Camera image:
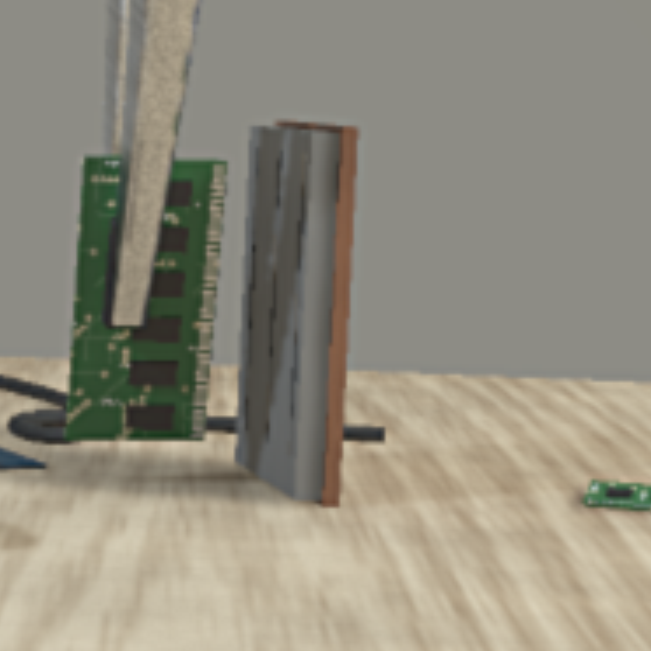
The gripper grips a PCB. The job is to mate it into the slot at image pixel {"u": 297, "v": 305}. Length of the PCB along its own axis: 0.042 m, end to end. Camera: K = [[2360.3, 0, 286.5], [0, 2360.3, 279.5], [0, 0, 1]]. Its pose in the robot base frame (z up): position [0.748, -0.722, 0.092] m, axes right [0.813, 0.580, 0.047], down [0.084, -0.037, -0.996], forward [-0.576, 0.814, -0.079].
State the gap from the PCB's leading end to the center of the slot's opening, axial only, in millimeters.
20.0 mm
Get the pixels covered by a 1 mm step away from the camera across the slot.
1.0
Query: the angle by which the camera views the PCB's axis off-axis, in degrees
80°
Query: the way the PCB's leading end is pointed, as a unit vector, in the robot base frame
[0.68, 0.73, 0.00]
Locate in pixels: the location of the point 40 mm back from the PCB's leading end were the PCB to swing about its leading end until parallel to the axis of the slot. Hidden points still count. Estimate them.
(82,300)
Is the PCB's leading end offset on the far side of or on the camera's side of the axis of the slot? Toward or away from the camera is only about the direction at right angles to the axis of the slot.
far side
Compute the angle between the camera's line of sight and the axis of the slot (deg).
74°
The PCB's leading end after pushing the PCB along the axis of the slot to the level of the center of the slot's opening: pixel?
(280,305)
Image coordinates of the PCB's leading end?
(215,303)
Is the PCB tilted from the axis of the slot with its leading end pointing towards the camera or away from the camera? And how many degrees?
towards, 4°
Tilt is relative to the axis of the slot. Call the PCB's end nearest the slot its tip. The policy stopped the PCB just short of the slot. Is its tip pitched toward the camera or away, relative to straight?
Its tip is pitched toward the camera.
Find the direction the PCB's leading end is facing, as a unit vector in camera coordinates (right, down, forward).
[0.98, 0.03, 0.20]
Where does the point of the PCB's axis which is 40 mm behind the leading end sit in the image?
(80,300)
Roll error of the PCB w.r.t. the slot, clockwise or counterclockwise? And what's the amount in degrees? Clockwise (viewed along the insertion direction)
clockwise, 14°
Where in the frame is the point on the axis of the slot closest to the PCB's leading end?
(230,304)
